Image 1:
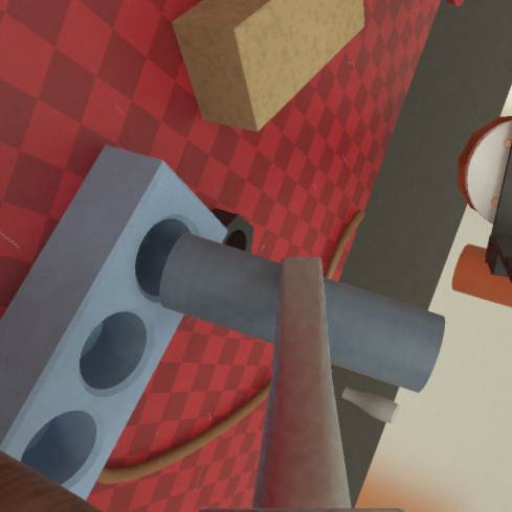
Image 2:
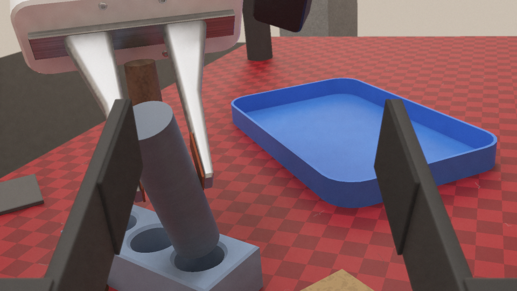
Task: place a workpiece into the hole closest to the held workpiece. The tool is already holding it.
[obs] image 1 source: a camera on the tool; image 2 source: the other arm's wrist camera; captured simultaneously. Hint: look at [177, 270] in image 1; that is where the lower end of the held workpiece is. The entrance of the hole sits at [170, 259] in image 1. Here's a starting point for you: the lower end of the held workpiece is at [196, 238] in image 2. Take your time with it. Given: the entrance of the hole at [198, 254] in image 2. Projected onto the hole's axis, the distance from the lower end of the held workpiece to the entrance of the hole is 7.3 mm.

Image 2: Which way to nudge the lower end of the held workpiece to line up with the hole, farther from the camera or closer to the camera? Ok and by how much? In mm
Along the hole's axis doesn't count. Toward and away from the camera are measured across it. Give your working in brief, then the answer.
Image 2: tip at [196, 238], hole at [198, 254]
Image 1: tip at [177, 270], hole at [170, 259]
Let g be the gap along the axis, d the offset away from image 2's camera, and s the offset to the right in image 2
s ≈ -0.1 mm
In image 2 it looks 8.5 mm out along the axis: 0.84 g + 0.55 d = 8.5
In image 1 it looks 3.3 mm out along the axis: 0.76 g - 0.53 d - 0.37 s = 3.3
Solving: g = 7.3 mm, d = 4.3 mm
Final answer: closer, 4.3 mm

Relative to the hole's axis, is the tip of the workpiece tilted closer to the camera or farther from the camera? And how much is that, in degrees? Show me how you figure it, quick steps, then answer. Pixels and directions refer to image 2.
If it were straight, the workpiece would be seen about 58° from end-on
It's seen about 40° from end-on
Its tail end leans 58 - 40 = 18° closer to the camera, so its tip points farther from the camera
Final answer: farther, 18°

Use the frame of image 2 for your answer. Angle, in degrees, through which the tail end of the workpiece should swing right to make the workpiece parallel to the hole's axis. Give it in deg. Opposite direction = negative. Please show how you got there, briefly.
Tip at [196, 238]
50 mm back along its center line: [168, 176]
If it were straight, that would be at [184, 154]
The difference has a component of 17.8 px left
At about 2.06 px/mm, that's 17.8 / 2.06 = 8.6 mm
Its tail end leans asin(8.6 / 50) = 10° that way, so its tip points right
Final answer: +10
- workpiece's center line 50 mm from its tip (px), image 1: [322, 318]
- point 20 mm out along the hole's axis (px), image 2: [194, 222]
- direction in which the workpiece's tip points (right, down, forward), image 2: [0.18, 0.72, 0.67]
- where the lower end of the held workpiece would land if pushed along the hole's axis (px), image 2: [198, 250]
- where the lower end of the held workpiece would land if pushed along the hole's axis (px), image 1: [161, 264]

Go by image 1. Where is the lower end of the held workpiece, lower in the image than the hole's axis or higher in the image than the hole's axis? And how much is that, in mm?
lower, 2.6 mm

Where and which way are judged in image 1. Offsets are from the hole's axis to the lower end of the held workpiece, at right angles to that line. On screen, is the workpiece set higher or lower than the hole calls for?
lower
